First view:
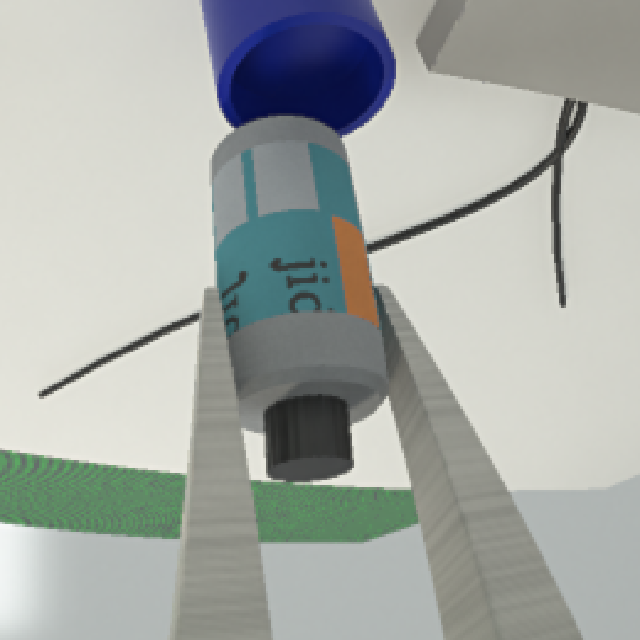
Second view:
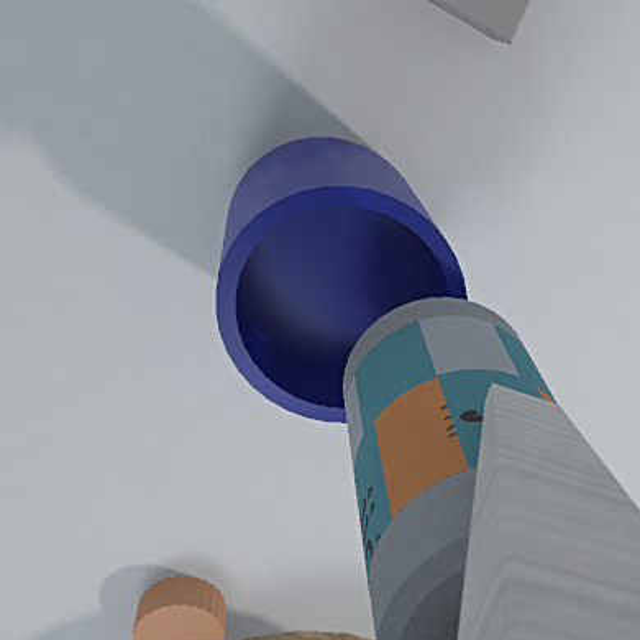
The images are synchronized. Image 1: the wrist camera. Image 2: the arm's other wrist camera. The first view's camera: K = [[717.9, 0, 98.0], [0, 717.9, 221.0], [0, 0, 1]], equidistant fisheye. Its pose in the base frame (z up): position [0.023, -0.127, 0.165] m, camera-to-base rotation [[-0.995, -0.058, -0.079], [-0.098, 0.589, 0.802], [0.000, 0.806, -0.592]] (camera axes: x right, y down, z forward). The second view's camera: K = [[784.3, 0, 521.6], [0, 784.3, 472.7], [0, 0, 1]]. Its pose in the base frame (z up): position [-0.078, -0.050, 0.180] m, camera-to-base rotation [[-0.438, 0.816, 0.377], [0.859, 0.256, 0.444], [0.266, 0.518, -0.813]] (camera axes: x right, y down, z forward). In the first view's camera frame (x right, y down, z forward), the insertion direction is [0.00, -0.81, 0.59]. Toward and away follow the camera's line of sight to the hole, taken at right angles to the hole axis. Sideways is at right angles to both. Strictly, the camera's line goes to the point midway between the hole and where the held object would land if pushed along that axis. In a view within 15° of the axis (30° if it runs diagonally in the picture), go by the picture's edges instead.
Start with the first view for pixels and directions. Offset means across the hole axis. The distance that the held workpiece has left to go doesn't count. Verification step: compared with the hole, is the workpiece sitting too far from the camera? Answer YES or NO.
YES

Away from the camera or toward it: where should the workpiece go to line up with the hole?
Toward it

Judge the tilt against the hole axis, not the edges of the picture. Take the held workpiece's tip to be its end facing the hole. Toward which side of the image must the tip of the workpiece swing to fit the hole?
Left

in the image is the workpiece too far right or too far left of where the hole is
too far left

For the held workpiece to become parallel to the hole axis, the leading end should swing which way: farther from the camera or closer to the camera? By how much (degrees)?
Closer, 1 deg

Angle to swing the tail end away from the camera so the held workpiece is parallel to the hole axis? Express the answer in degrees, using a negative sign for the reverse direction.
1
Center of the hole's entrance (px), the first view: [308, 85]
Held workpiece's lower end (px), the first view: [277, 158]
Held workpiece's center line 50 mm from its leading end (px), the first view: [300, 347]
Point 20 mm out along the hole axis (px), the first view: [326, 150]
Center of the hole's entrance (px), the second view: [347, 314]
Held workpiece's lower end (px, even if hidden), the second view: [437, 381]
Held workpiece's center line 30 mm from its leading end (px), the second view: [469, 476]
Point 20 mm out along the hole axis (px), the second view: [358, 359]
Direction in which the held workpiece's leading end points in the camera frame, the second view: [-0.24, -0.56, 0.79]
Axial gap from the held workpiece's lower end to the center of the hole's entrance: 8 mm
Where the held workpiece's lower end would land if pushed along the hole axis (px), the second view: [430, 363]
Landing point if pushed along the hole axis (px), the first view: [273, 135]

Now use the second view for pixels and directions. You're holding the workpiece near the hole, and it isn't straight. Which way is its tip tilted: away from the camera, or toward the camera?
toward

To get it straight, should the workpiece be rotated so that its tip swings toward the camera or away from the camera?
Away from the camera
